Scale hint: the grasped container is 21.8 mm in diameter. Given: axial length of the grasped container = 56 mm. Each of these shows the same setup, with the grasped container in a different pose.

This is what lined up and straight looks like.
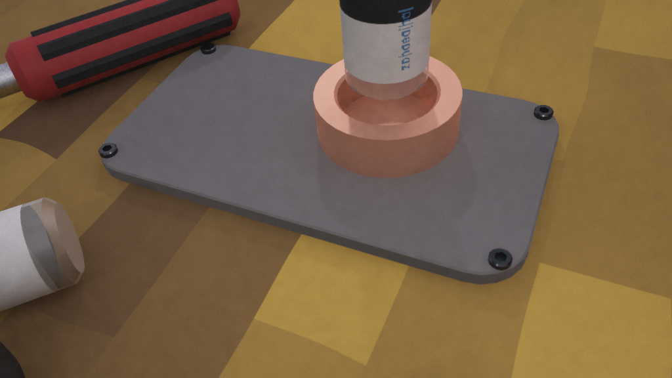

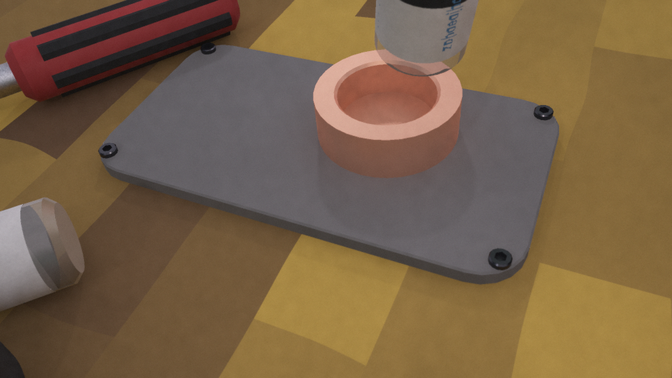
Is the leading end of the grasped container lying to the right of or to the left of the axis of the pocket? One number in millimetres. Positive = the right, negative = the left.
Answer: +8.1

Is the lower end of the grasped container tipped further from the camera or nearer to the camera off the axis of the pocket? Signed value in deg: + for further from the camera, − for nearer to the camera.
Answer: +15.4

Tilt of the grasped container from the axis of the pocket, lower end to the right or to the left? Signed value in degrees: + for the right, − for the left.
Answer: -4.2

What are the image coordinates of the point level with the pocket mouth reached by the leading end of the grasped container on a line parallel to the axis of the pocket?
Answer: (417, 103)

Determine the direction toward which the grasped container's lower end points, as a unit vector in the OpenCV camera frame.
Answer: [0.03, 0.48, 0.88]

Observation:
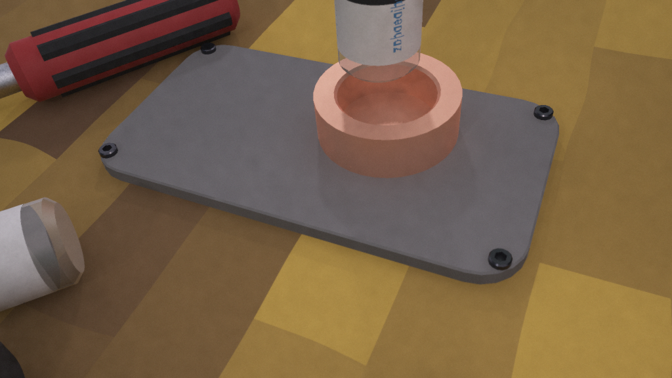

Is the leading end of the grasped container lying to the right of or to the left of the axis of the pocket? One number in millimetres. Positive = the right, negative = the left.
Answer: -1.9

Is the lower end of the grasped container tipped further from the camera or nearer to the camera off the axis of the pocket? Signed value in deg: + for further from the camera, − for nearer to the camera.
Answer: -0.2

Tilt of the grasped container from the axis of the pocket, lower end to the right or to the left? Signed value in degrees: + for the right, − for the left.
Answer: -0.8

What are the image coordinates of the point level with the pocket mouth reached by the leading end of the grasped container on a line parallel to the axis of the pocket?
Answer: (379, 79)

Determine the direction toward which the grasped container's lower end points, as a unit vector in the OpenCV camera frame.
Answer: [0.07, 0.70, 0.71]

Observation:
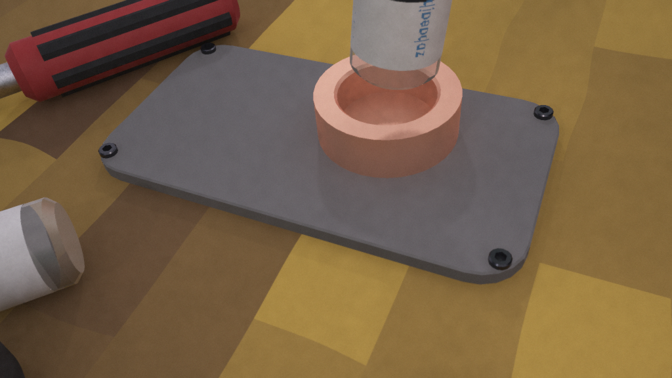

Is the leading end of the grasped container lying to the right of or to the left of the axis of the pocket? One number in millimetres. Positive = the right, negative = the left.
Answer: +1.7

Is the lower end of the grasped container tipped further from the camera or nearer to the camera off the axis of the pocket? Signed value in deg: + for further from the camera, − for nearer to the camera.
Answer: -2.5

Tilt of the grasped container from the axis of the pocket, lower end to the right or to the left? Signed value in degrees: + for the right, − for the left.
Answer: -6.4

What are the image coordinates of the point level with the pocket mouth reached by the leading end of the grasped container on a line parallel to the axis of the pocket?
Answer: (393, 108)

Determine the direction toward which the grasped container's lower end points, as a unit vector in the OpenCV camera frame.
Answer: [-0.03, 0.72, 0.69]

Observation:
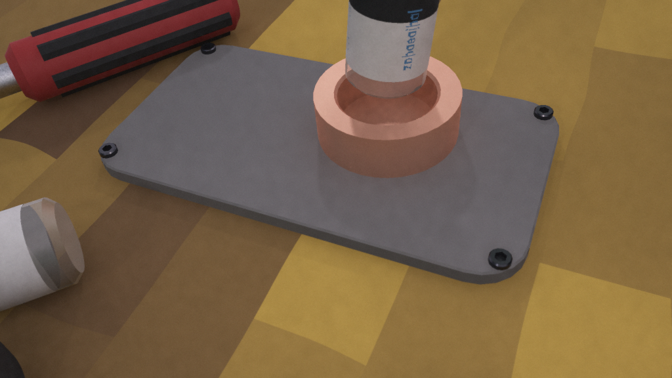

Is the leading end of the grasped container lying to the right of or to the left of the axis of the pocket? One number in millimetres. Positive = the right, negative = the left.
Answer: -0.5

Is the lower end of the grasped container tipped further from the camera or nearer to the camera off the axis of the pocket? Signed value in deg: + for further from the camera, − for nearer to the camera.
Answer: -1.5

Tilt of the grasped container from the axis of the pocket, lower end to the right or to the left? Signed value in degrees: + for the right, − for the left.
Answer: -6.3

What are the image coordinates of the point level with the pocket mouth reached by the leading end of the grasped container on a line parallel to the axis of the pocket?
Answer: (384, 83)

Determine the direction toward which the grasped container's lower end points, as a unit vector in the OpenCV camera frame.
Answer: [-0.03, 0.71, 0.70]

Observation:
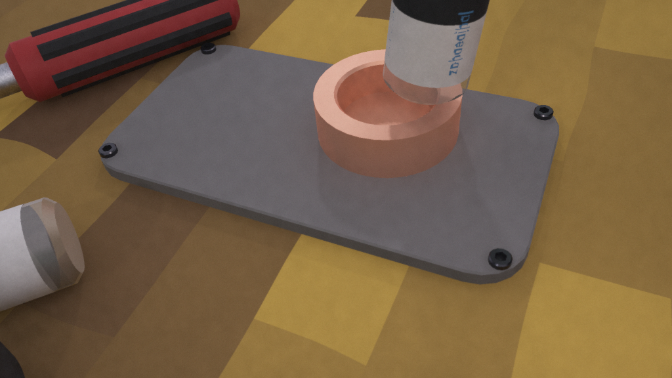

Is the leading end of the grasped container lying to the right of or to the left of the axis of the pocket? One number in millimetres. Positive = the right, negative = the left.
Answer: +9.7

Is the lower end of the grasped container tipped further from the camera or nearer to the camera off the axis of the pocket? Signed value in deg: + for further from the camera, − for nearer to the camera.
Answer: -1.5

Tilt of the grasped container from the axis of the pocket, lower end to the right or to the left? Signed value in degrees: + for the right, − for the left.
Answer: -6.9

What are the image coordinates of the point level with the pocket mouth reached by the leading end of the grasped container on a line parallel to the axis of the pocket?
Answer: (423, 99)

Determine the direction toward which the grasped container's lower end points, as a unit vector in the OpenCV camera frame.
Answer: [-0.04, 0.71, 0.71]

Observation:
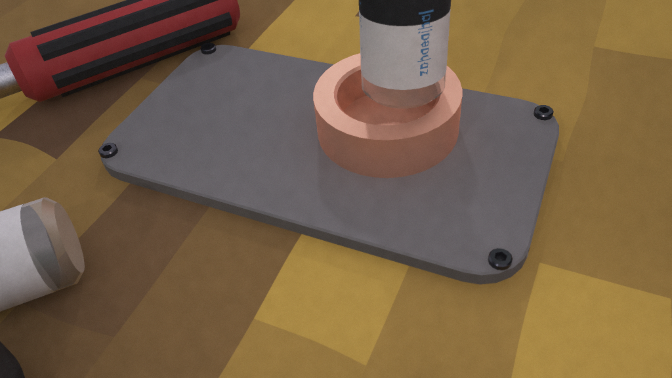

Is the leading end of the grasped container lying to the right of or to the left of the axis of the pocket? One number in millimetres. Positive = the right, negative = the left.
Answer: +4.3

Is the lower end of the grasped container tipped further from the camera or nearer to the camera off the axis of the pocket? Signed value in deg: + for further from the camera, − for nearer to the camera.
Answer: -7.1

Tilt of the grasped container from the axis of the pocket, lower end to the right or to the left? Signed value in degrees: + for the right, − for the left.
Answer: -0.5

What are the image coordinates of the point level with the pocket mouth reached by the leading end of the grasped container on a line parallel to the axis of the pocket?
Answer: (402, 94)

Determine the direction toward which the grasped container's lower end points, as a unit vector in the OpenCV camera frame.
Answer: [0.06, 0.78, 0.62]

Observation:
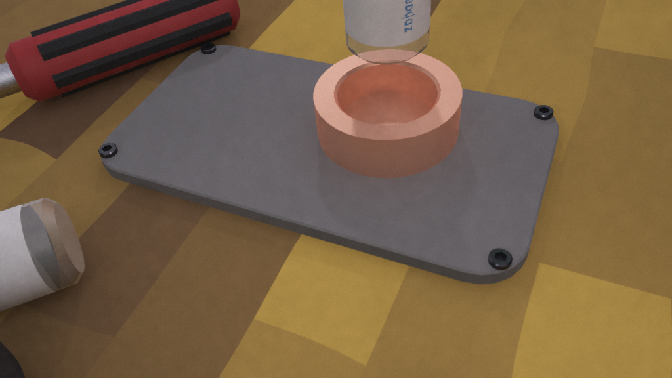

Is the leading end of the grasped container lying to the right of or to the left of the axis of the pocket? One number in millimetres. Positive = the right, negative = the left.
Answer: +0.3

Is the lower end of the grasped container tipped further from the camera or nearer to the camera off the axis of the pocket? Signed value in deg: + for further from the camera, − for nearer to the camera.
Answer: 0.0

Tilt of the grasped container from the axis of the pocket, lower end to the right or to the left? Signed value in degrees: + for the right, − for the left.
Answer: 0.0

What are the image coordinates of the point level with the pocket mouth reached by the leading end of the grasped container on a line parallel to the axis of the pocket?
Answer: (387, 75)

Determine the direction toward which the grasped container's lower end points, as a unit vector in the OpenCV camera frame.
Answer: [0.08, 0.70, 0.71]
